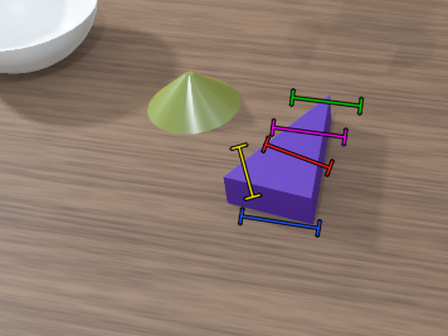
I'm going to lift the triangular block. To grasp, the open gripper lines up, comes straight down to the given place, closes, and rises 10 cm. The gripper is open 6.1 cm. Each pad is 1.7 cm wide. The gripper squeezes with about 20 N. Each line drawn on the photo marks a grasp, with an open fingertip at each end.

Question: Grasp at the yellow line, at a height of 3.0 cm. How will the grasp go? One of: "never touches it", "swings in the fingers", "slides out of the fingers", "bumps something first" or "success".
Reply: never touches it
